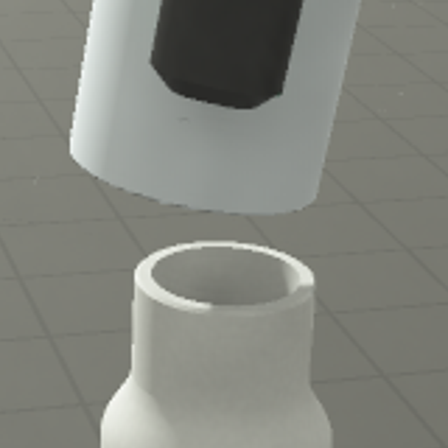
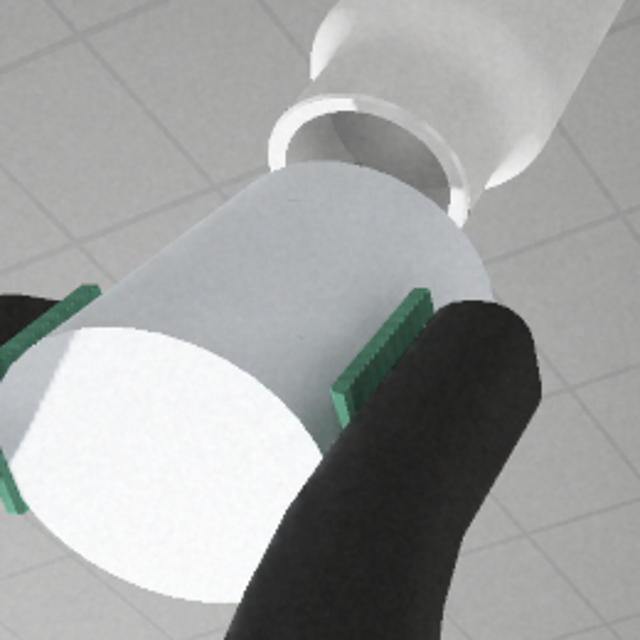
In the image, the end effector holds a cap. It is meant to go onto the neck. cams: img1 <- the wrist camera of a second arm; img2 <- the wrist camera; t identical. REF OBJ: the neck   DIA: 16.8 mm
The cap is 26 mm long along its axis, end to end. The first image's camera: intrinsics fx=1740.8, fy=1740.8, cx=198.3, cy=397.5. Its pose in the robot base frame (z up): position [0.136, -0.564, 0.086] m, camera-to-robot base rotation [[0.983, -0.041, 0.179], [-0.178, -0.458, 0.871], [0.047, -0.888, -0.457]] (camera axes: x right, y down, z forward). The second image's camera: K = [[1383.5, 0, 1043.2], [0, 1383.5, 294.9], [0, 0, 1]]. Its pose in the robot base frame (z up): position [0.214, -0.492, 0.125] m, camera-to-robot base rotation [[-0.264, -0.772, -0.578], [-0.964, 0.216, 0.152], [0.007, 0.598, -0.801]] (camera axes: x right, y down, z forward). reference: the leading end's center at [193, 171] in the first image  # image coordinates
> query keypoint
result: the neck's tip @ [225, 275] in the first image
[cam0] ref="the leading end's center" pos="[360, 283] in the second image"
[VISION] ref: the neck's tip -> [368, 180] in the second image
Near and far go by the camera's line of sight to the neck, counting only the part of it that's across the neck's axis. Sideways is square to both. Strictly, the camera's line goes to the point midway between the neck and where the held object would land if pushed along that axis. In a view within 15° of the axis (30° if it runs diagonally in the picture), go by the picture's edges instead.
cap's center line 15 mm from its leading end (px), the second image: [261, 380]
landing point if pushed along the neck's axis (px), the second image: [407, 212]
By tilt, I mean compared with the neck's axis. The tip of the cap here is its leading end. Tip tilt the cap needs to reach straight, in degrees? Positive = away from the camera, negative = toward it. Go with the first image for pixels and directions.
+3°
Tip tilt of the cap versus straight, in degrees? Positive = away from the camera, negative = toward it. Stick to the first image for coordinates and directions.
-3°
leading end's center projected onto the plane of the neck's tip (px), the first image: [187, 282]
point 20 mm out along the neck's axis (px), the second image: [267, 321]
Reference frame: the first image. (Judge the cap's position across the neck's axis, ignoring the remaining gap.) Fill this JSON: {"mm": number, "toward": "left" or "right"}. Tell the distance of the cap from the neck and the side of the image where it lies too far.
{"mm": 3.5, "toward": "left"}
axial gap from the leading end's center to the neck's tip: 10.7 mm
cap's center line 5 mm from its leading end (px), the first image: [203, 117]
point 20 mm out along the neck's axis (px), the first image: [238, 63]
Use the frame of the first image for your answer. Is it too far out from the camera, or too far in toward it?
Too far in toward the camera, 2.3 mm.
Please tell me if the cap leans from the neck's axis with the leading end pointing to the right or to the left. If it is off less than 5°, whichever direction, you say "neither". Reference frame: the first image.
left
